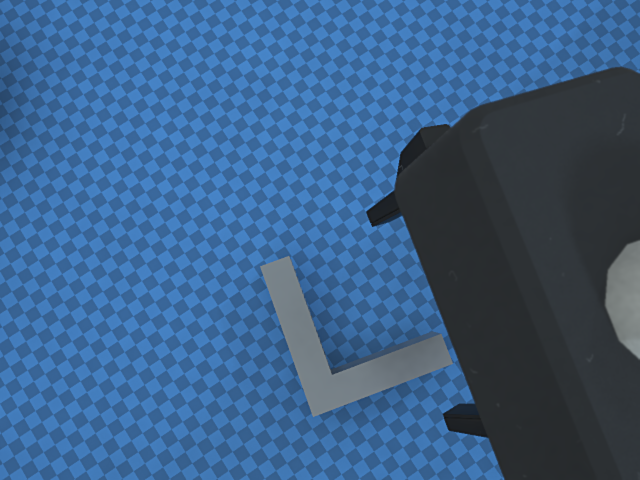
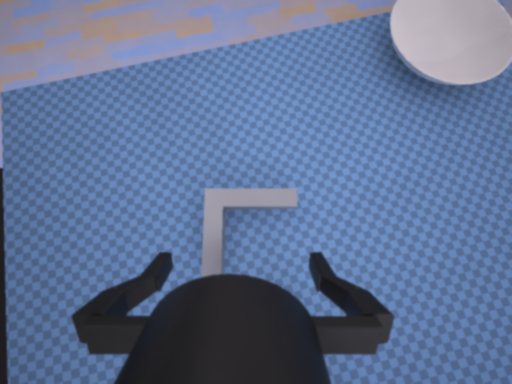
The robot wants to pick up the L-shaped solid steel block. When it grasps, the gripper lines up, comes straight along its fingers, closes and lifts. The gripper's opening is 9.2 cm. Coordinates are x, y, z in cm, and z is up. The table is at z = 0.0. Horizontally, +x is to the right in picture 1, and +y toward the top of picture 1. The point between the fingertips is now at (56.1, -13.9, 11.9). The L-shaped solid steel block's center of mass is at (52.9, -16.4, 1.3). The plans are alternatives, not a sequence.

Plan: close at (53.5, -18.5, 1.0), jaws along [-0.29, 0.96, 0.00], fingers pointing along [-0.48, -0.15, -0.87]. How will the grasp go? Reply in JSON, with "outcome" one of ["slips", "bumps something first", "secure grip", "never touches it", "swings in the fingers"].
{"outcome": "secure grip"}

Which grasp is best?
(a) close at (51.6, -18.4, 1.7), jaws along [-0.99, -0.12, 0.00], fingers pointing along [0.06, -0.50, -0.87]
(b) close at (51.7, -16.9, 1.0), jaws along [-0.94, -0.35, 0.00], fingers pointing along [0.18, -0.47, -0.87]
(b)

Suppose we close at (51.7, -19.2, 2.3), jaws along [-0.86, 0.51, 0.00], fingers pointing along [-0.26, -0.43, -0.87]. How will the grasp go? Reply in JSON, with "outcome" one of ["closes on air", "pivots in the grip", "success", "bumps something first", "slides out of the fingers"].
{"outcome": "slides out of the fingers"}

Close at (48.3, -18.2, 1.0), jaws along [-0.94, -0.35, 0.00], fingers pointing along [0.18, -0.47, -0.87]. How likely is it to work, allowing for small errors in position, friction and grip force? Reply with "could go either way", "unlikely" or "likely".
likely

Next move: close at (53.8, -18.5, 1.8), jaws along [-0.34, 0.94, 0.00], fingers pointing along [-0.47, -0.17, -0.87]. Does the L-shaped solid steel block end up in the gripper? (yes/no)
yes
